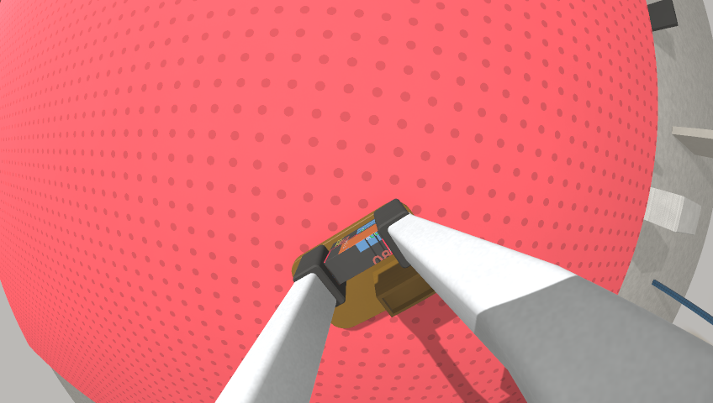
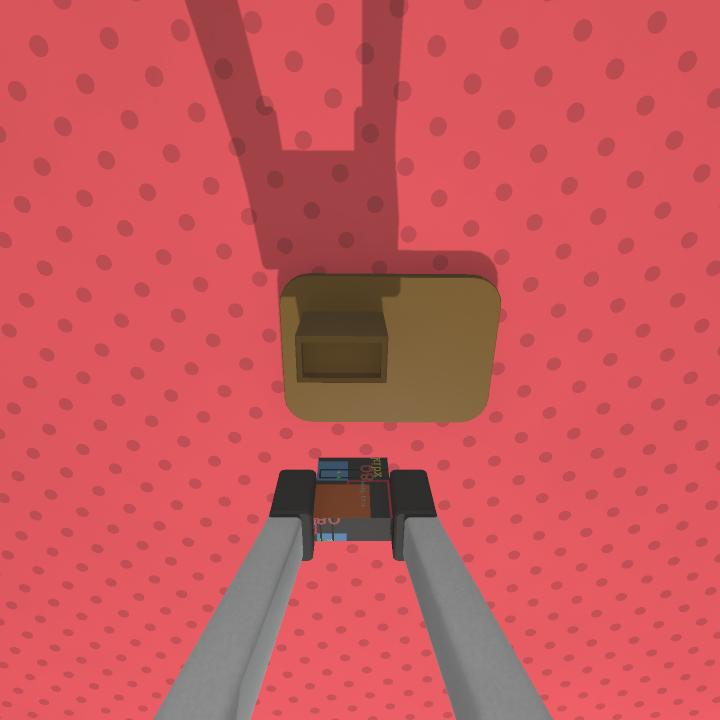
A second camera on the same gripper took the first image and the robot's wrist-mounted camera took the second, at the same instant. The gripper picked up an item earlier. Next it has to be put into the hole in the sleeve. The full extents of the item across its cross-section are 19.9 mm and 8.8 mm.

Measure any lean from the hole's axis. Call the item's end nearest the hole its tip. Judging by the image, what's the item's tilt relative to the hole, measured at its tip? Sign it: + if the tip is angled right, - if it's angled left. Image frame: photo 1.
2°
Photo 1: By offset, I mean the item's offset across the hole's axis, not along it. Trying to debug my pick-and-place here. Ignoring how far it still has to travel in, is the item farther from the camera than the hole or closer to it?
Closer
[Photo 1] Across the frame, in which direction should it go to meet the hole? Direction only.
right
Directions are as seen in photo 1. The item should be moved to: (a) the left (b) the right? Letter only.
b
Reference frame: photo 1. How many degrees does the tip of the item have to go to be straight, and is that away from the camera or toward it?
7°, toward the camera
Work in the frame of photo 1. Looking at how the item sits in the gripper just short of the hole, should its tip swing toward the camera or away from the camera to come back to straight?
Its tip should swing 7° toward the camera.
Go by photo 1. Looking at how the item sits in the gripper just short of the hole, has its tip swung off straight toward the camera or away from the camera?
Its tip has swung 7° away from the camera.
